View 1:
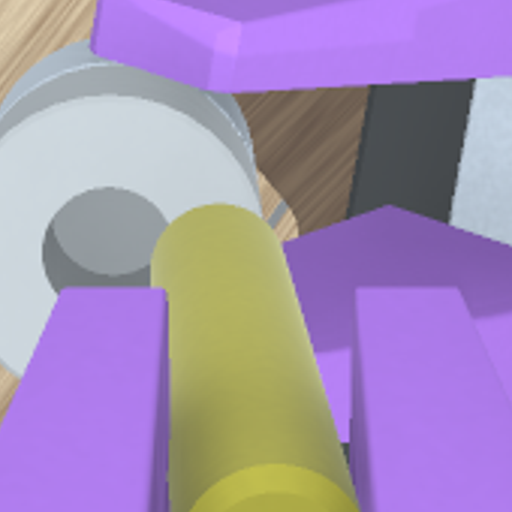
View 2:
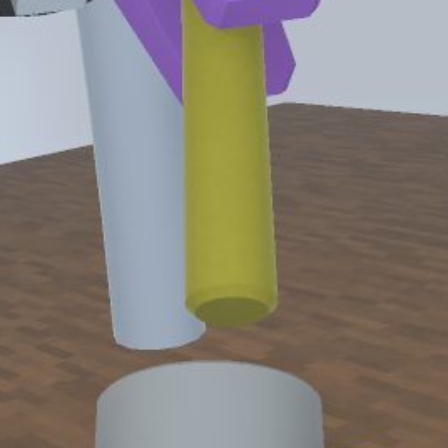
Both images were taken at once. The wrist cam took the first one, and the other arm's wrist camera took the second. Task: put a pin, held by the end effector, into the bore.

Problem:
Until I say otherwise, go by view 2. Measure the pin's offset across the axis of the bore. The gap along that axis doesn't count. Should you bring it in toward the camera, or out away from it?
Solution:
Out away from it
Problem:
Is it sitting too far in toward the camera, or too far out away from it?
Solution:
Too far in toward the camera
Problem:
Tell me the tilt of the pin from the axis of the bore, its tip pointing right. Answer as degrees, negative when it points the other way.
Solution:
0.9
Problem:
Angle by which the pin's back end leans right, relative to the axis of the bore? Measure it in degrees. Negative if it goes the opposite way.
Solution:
-0.9
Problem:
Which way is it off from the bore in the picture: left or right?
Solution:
Right
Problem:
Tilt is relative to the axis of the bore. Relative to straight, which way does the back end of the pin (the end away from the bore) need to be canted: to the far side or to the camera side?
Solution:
Far side
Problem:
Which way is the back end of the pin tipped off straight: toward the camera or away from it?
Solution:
The back end is tipped toward the camera.
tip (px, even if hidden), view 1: [217, 266]
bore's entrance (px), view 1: [108, 252]
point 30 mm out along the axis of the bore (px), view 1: [87, 419]
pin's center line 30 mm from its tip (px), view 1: [254, 461]
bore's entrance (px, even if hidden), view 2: [209, 404]
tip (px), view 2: [231, 312]
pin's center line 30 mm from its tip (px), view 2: [222, 42]
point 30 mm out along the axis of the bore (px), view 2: [208, 134]
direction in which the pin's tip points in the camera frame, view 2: [0.02, 0.86, -0.52]
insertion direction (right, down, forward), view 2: [0.01, 0.83, -0.56]
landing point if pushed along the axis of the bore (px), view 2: [232, 374]
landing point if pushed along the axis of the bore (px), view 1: [215, 239]
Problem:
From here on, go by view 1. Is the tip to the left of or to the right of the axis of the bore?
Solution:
right
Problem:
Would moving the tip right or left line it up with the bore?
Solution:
left
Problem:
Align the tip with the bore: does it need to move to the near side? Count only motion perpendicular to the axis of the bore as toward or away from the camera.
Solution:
no
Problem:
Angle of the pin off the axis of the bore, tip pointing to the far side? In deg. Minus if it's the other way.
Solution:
-1.3
